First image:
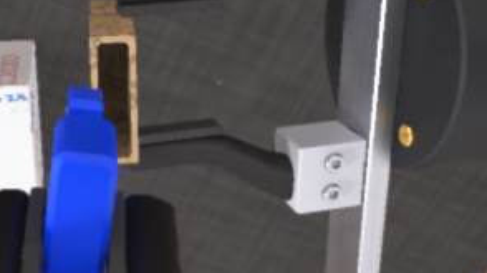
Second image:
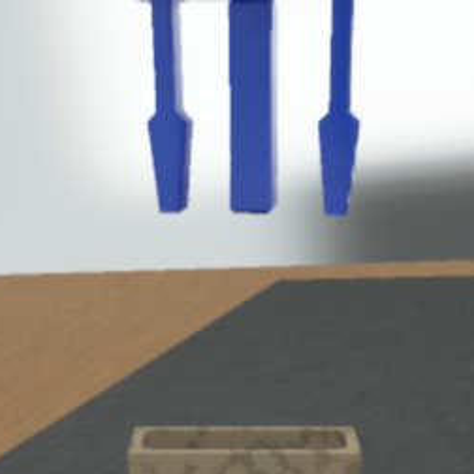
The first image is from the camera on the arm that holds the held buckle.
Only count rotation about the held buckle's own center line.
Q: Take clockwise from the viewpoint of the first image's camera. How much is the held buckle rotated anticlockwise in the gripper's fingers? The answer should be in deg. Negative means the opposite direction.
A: -4

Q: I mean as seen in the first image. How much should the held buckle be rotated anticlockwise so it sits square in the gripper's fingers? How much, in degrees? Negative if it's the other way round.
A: +4
